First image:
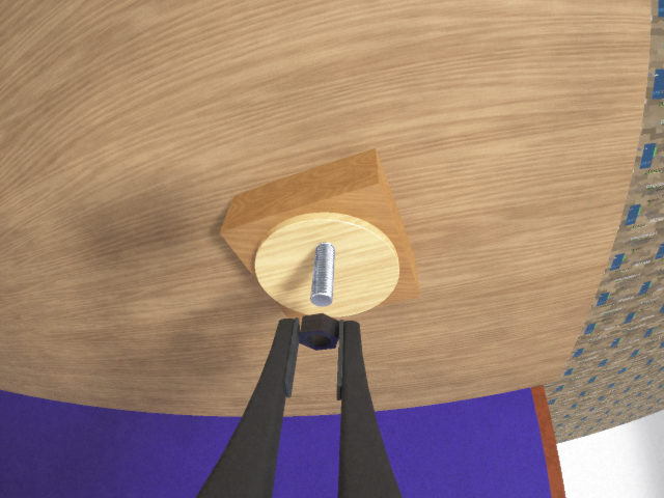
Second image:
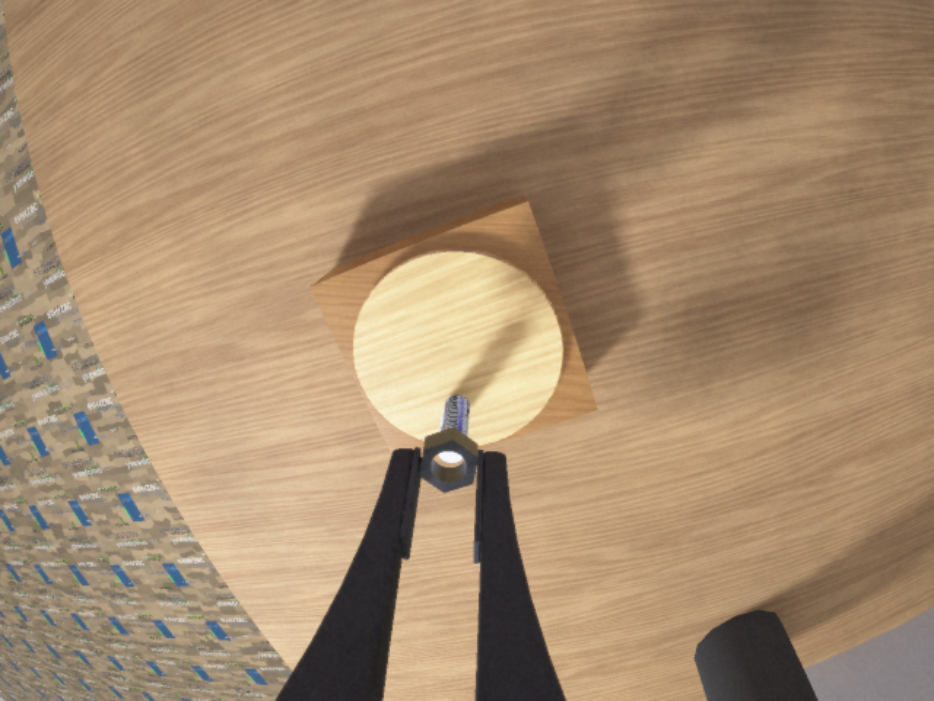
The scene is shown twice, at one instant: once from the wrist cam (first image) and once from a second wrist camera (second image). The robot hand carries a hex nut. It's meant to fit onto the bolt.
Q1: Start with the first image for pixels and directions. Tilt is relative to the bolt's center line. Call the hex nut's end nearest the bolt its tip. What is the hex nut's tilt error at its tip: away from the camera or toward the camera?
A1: The tip is off by 3° toward the camera.
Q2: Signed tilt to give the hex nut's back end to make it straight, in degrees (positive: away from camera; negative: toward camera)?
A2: -3°
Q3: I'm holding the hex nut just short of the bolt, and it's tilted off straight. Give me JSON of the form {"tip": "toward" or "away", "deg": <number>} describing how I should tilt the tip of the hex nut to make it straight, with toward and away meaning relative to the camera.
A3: {"tip": "away", "deg": 3}
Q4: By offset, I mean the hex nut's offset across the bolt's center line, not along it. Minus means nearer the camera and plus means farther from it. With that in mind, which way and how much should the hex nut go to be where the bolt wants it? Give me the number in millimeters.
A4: -5 mm
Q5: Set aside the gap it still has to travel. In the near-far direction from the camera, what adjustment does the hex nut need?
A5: Move it nearer the camera.
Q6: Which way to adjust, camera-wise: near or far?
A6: Near.
